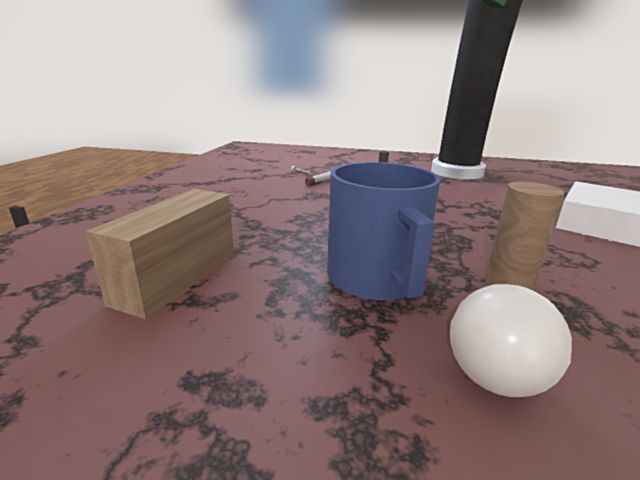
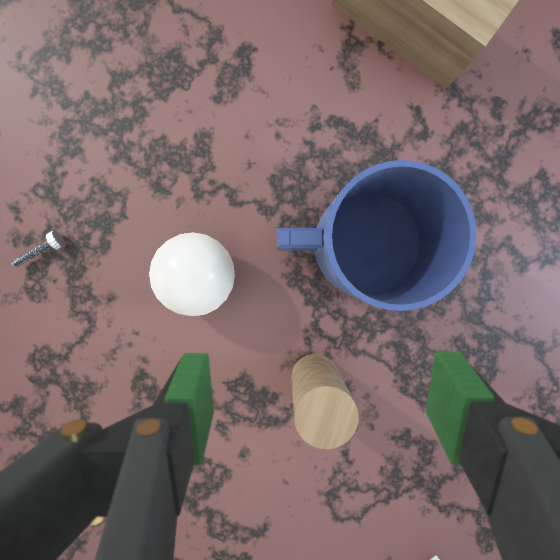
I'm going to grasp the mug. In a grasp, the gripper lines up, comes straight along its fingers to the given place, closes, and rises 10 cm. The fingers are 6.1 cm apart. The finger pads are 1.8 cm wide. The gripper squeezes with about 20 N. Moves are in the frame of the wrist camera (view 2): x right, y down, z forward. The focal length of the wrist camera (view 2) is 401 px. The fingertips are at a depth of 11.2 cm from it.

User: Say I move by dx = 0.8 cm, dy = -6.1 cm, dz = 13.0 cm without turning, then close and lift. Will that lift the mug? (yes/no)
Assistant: yes
